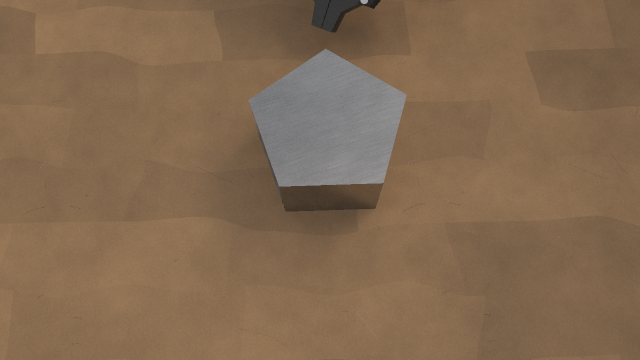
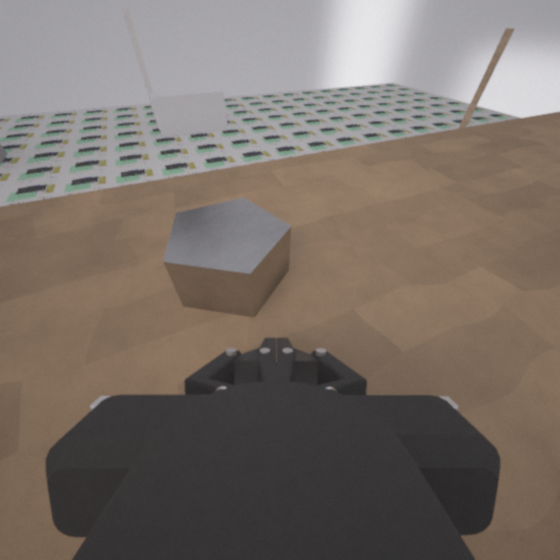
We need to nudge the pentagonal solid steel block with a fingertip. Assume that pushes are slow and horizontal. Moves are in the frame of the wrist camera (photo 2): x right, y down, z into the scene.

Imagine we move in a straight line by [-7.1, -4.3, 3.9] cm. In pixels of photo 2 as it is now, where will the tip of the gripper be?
[175, 272]

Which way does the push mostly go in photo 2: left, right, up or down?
left

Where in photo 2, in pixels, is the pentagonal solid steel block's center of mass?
[230, 255]

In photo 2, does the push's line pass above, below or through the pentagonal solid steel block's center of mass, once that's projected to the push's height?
Below it

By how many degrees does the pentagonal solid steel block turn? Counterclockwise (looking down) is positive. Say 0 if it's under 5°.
-24
